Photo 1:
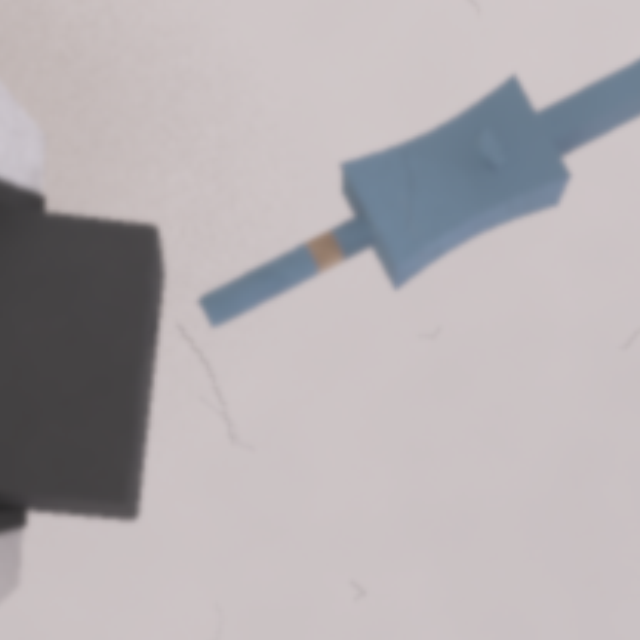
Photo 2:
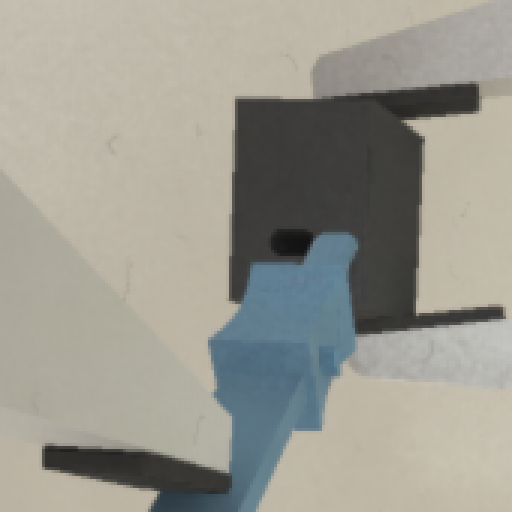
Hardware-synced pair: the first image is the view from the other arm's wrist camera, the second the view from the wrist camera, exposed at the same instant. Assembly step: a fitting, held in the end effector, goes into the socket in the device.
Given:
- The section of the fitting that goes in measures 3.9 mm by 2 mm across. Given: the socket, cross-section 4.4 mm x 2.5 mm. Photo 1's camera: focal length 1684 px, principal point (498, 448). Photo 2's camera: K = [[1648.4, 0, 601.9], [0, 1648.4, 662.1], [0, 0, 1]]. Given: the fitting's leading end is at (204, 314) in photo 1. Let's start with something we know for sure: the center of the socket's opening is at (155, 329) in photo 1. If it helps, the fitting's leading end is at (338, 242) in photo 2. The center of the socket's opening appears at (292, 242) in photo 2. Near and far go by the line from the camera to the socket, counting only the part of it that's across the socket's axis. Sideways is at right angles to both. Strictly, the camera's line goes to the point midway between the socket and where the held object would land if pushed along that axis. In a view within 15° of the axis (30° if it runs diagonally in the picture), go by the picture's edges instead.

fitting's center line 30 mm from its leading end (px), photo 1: (595, 111)
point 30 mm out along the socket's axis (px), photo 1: (576, 375)
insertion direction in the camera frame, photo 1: [-0.98, -0.10, -0.15]
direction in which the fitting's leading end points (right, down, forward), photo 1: [-0.87, 0.47, -0.12]
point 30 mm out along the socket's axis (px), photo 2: (145, 181)
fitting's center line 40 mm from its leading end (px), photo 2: (213, 490)
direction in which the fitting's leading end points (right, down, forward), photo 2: [0.10, -0.64, 0.76]
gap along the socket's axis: 3 mm
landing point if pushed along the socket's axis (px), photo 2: (350, 247)
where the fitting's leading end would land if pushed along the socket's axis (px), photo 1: (152, 308)
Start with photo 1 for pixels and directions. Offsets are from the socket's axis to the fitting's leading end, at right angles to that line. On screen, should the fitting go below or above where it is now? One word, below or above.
below
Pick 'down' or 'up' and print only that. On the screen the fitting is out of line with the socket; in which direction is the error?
up
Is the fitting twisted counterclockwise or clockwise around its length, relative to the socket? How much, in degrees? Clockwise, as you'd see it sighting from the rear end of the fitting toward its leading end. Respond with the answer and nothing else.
0°
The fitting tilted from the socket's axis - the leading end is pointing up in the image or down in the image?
down
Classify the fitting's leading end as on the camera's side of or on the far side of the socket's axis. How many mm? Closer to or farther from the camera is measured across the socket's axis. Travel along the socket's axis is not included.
camera's side, 5 mm
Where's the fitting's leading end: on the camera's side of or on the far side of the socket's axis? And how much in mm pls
camera's side, 5 mm
